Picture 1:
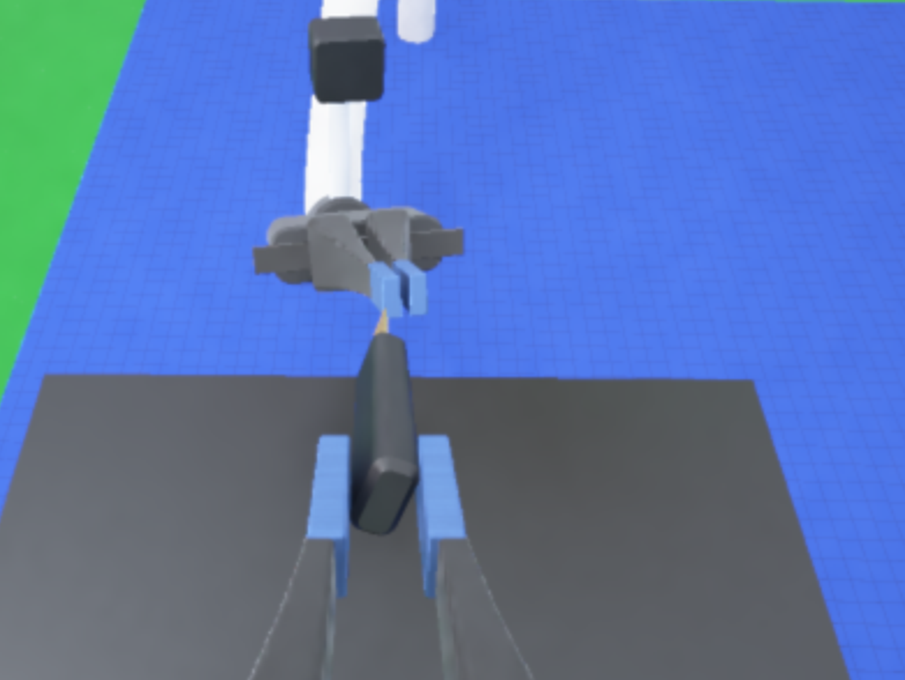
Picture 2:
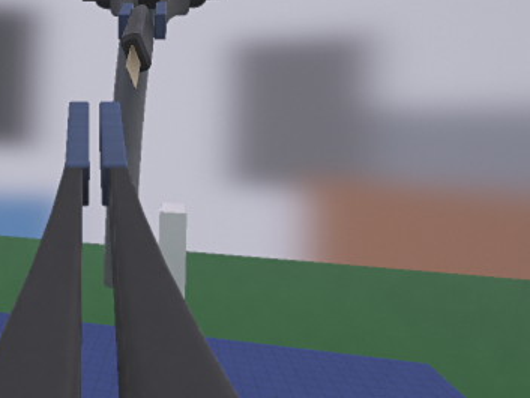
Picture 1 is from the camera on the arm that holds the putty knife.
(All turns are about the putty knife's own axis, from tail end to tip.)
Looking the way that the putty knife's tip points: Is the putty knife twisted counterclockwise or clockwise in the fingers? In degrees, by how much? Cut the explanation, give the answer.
Clockwise, 21 deg

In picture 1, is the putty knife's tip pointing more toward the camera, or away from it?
Away

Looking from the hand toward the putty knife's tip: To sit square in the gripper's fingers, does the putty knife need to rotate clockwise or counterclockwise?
Counterclockwise

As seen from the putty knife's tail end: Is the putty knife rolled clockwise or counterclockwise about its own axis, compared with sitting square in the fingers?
Clockwise

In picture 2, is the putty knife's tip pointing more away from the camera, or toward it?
Toward

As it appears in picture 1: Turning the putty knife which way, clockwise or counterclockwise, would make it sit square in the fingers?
Counterclockwise
